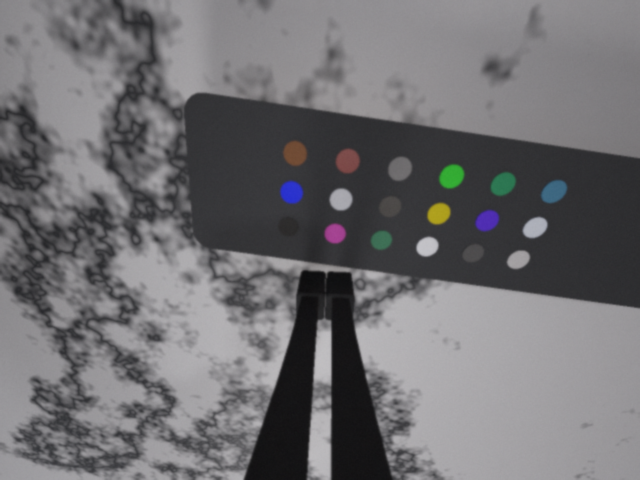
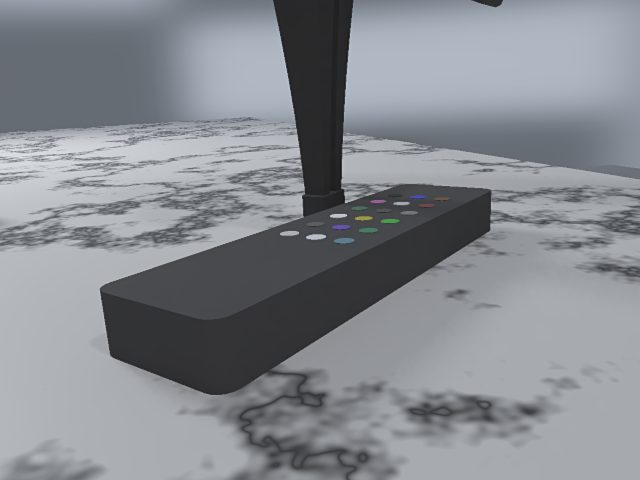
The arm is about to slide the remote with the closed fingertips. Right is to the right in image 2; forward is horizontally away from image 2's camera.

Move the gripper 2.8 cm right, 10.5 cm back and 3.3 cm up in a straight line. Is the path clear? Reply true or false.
false
